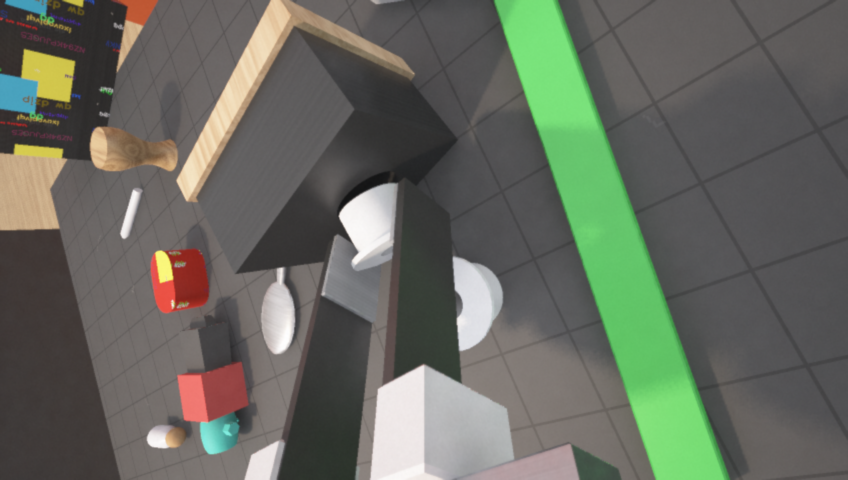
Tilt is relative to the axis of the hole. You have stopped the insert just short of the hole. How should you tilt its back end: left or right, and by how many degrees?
Right, 4°
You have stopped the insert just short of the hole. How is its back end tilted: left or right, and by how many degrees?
Left, 4°
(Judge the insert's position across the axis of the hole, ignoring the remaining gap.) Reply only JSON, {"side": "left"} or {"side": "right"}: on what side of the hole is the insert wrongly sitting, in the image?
{"side": "left"}
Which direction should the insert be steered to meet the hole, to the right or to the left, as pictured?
It should be steered to the right.
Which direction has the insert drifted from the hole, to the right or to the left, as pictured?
It has drifted to the left.
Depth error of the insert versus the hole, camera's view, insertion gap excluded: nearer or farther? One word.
nearer
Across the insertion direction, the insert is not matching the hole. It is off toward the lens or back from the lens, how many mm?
Toward the lens, 2.4 mm.
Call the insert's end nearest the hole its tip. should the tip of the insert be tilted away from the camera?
yes
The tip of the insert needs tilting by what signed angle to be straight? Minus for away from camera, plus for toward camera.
-8°
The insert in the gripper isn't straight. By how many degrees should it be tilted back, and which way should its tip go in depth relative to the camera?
8°, tip away from the camera
